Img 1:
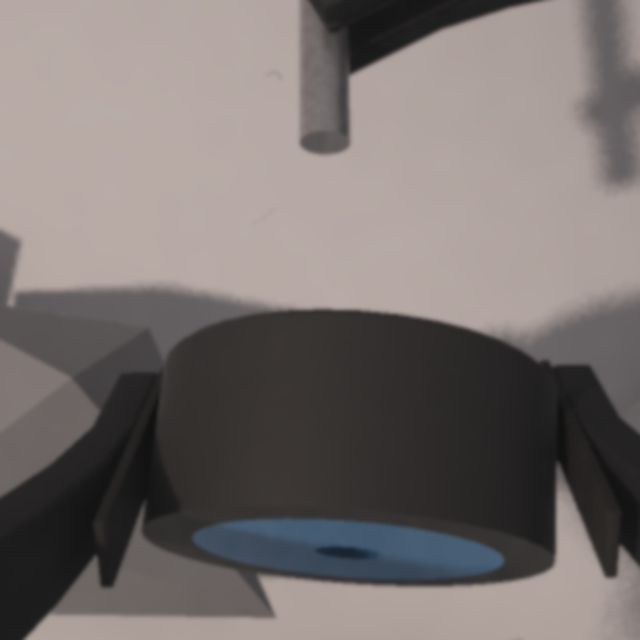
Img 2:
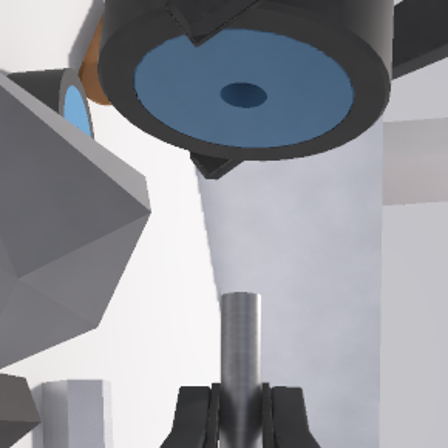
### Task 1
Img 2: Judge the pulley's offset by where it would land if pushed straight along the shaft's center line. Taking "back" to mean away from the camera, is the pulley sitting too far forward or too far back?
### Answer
too far forward
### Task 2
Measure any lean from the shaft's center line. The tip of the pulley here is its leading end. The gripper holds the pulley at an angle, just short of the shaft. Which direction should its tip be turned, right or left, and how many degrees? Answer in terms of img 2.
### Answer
Right, 4 degrees
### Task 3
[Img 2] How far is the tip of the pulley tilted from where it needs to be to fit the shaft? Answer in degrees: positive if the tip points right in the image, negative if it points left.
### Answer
-4°
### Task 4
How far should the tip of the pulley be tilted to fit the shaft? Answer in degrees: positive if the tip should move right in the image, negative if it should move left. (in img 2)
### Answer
+4°
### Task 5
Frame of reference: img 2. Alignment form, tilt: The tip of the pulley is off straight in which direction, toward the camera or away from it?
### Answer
The tip is off straight by 5° toward the camera.
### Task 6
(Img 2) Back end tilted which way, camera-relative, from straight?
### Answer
Away from the camera.
